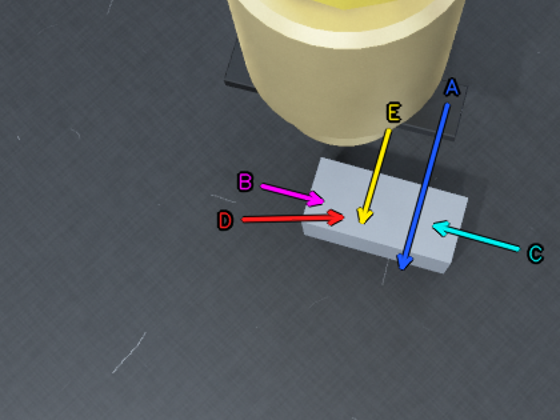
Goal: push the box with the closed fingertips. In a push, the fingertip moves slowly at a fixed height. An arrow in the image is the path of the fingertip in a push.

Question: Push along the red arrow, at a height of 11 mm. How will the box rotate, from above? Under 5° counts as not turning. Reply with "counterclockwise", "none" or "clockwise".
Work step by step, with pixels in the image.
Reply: The push goes from (243, 219) to (340, 217).
In the image, it goes mostly right.
The center of mass is at (383, 216).
The push's line passes through the center of mass.
Pushing right, through the center of mass, slides it with almost no turn.
Answer: none
